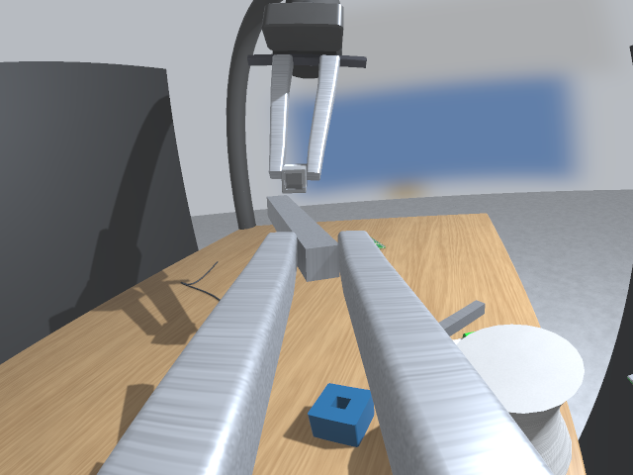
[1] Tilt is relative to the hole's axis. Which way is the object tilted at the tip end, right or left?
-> Left

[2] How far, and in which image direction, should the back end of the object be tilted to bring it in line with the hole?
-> 16° to the left

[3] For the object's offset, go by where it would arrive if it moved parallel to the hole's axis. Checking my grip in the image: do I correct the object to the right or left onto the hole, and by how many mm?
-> Right, 5.2 mm

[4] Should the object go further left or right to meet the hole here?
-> right

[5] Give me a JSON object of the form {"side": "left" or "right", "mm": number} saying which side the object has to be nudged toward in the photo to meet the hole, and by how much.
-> {"side": "right", "mm": 5.2}

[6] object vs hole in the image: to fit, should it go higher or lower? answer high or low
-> high

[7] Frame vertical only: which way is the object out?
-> Toward the bottom

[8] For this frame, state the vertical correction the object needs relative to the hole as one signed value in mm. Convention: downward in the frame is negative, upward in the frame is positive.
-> +4.0 mm
